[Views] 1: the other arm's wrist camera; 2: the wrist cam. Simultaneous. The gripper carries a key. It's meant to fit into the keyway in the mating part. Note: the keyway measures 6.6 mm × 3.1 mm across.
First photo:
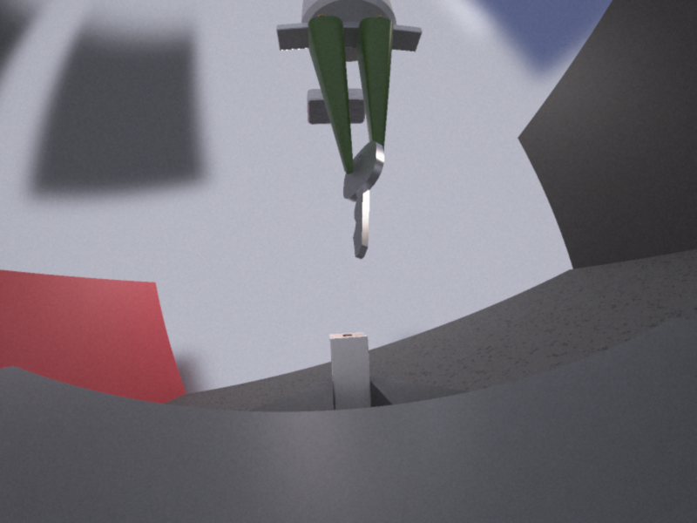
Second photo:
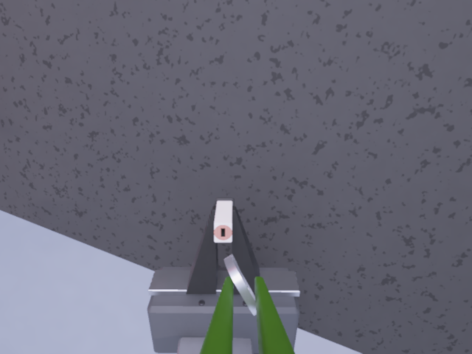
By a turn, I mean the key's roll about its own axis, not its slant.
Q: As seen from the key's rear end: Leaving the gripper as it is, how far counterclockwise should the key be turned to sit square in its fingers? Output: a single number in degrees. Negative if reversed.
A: -30
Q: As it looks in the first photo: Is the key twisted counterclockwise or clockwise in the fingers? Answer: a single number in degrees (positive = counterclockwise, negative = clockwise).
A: -30
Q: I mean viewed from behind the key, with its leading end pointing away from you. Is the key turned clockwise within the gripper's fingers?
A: no
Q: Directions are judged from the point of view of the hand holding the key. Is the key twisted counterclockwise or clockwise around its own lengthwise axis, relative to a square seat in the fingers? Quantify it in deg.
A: counterclockwise, 30 deg
